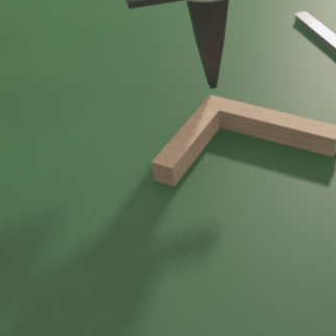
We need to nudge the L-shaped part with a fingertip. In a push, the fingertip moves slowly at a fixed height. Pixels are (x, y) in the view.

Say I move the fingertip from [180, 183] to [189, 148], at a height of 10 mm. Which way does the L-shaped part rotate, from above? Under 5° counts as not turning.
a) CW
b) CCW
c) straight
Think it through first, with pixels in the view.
In the view, it goes mostly up.
The center of mass is at [237, 132].
The push's line passes left of the center of mass.
Pushing up, left of the center of mass, turns it clockwise.
Answer: a
